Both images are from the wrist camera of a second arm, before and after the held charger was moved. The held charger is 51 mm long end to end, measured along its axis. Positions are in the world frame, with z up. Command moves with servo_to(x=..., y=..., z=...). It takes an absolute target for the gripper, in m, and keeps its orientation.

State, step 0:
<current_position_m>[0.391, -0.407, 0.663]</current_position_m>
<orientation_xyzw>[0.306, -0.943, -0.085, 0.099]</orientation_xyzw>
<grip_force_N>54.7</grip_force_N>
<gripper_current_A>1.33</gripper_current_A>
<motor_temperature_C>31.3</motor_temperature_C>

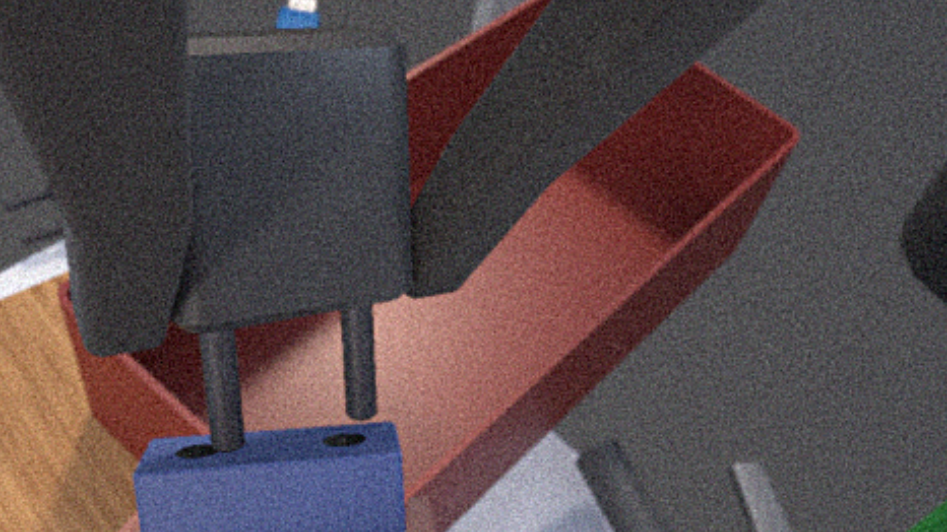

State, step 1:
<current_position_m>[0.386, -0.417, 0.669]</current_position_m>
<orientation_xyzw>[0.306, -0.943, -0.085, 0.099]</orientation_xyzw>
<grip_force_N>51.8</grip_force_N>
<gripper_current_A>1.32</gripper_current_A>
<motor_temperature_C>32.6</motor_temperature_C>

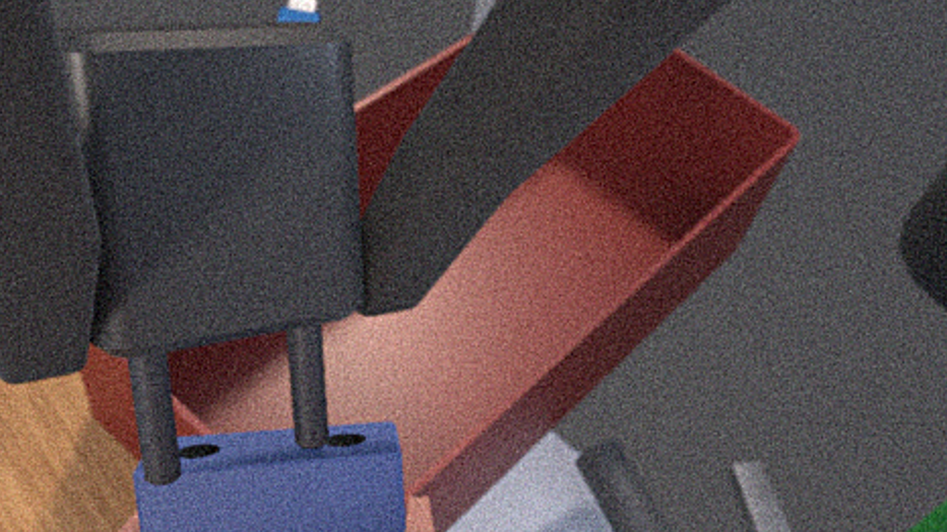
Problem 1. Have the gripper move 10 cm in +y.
servo_to(x=0.386, y=-0.317, z=0.669)
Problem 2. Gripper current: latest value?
1.32 A
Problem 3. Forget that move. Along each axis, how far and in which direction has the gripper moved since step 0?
[-0.005, -0.010, 0.006]
